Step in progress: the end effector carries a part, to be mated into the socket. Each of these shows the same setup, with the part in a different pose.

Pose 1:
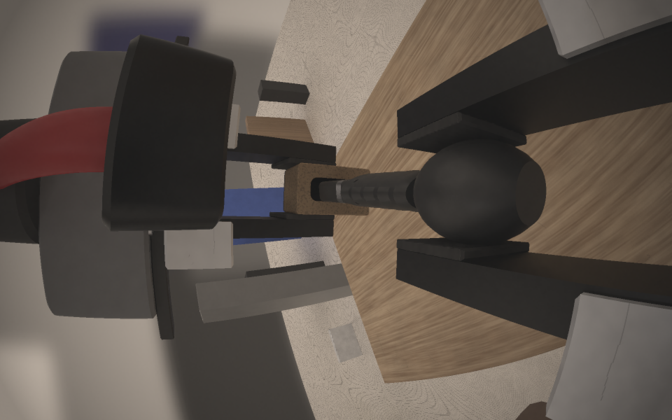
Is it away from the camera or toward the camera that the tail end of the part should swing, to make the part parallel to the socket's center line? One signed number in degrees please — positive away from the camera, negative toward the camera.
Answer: -5

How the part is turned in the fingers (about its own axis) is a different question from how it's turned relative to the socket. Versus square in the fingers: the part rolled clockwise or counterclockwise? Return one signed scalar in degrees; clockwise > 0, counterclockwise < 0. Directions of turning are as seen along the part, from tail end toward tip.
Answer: -9

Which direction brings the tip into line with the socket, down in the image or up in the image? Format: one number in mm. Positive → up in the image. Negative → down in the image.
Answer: -0.1

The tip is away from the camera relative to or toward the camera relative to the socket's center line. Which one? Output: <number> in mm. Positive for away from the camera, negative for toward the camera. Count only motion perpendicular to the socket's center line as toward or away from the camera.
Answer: +0.1
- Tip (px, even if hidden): (341, 189)
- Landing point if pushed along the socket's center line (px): (336, 190)

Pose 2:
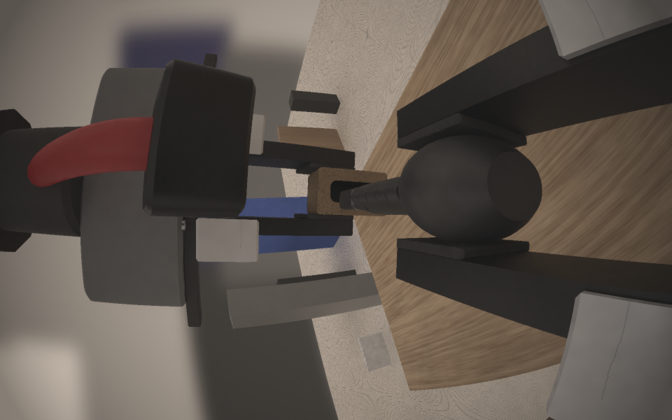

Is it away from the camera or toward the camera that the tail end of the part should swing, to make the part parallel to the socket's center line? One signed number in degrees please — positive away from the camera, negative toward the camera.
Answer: 0

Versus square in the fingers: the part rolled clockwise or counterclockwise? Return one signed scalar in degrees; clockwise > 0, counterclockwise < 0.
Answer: 0

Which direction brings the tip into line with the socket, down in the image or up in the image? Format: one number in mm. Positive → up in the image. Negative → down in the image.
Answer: +4.2

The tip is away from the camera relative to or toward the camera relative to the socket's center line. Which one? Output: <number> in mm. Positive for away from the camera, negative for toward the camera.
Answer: -0.8
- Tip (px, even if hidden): (362, 201)
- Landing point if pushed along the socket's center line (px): (353, 201)

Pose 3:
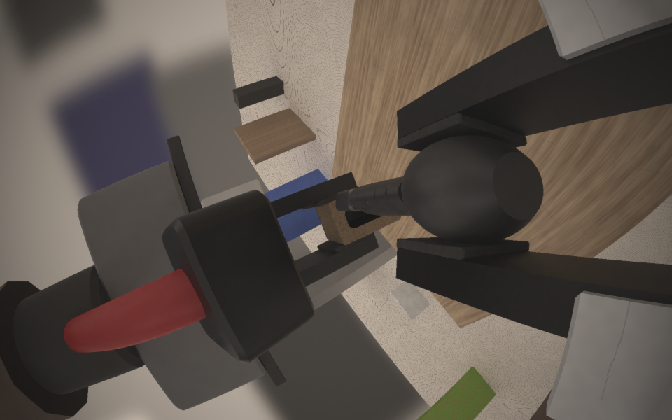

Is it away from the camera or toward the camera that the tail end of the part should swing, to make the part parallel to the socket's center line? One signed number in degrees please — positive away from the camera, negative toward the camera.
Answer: 0

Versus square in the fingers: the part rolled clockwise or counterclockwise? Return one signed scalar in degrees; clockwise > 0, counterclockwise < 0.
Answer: 0

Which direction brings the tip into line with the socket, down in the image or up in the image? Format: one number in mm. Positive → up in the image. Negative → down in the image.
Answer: -4.3

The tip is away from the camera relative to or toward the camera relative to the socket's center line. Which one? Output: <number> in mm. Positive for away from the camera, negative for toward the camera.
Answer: -9.7
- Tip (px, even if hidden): (358, 202)
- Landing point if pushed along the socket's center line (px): (347, 203)

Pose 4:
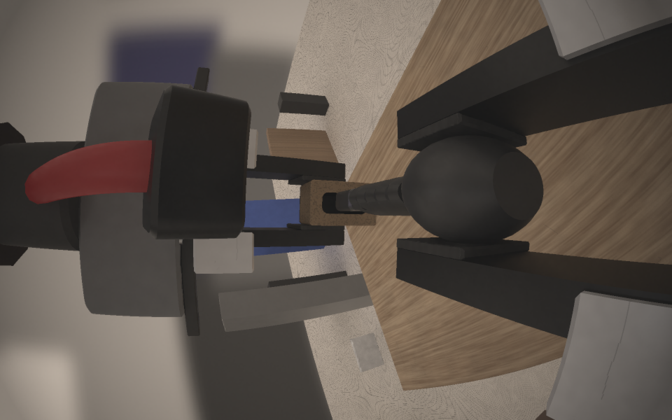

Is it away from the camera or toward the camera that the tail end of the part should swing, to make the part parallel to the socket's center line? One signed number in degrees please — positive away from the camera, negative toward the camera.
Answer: 0

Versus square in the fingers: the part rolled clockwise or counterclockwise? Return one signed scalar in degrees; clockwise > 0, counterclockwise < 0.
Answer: 0

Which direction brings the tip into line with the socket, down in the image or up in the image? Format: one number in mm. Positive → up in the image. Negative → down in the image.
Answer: 0.0

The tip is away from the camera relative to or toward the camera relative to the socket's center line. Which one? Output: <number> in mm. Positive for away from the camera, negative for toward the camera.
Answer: 0.0
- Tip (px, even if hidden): (358, 202)
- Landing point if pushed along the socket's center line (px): (345, 203)

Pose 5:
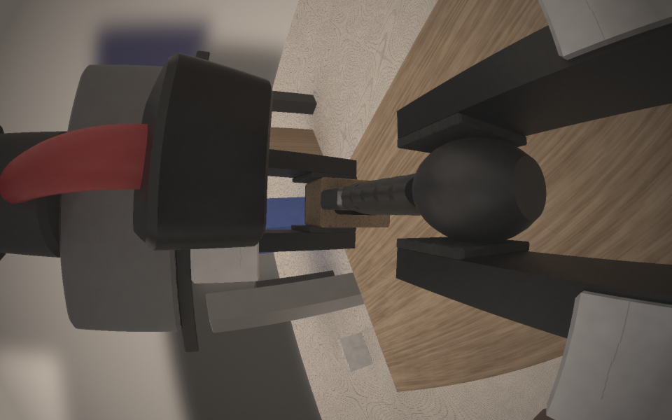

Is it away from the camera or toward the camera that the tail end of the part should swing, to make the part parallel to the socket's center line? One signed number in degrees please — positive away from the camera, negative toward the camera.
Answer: -6

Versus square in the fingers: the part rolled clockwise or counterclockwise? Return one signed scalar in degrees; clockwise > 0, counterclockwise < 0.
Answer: 0

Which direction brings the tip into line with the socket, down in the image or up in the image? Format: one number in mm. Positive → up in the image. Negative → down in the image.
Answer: -1.7

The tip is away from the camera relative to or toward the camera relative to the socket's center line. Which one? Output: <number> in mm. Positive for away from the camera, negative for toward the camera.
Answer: -8.7
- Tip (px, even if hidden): (342, 200)
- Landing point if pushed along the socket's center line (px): (338, 201)

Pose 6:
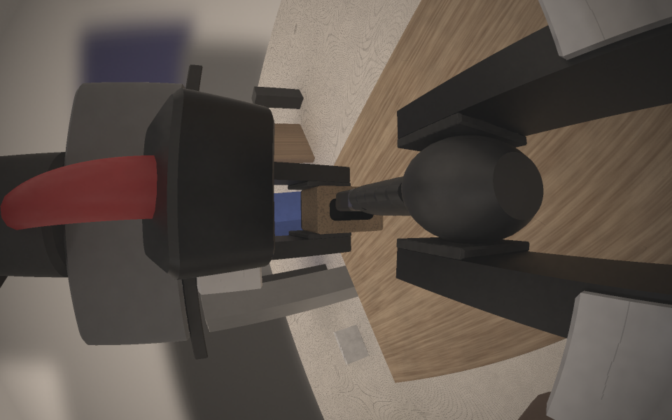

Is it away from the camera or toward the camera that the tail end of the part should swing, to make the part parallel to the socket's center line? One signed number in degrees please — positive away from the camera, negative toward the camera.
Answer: +5

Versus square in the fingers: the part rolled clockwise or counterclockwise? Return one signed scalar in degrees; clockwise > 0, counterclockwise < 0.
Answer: 0

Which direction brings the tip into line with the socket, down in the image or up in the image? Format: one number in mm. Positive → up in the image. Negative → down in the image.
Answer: -3.0

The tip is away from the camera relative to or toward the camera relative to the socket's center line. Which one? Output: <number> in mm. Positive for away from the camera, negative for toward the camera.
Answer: -2.1
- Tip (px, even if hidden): (358, 202)
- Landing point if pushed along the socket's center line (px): (348, 202)

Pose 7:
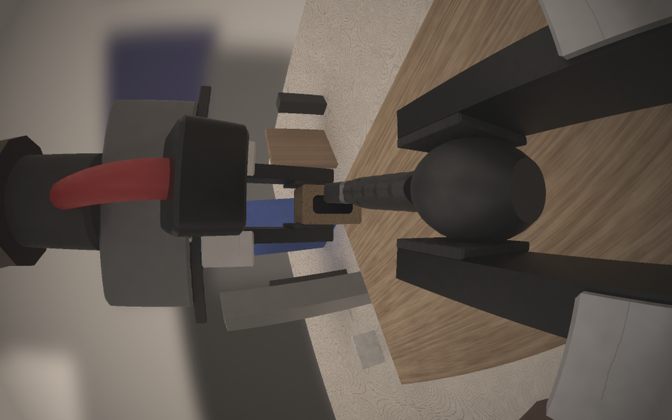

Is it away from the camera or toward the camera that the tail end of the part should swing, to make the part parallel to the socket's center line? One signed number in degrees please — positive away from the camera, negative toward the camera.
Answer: -6

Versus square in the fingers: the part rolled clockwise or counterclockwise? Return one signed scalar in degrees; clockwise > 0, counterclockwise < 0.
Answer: 0

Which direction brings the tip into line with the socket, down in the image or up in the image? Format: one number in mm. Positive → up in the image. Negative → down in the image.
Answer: -4.0

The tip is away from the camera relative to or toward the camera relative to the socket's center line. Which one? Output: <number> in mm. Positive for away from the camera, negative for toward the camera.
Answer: -5.3
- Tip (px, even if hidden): (345, 194)
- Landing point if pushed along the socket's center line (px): (322, 198)

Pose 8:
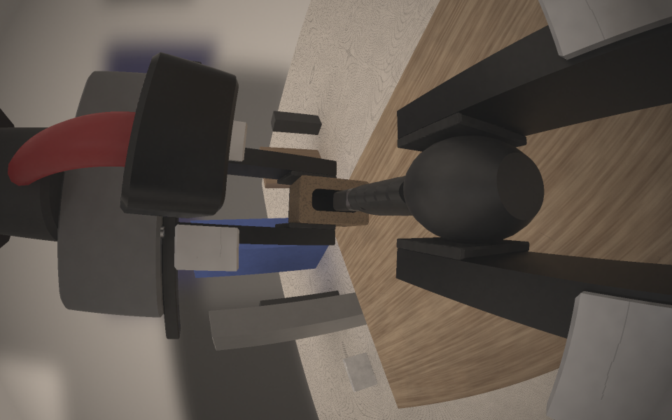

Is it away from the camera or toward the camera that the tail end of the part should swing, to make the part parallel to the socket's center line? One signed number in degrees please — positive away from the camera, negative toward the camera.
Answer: +1

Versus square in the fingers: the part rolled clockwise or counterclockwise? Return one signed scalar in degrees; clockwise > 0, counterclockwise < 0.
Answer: 0

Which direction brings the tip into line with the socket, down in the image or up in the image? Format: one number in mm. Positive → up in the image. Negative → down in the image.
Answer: +2.9

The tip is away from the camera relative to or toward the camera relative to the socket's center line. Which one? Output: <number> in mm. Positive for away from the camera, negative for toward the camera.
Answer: +3.7
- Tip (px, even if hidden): (355, 202)
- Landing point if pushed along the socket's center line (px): (345, 204)
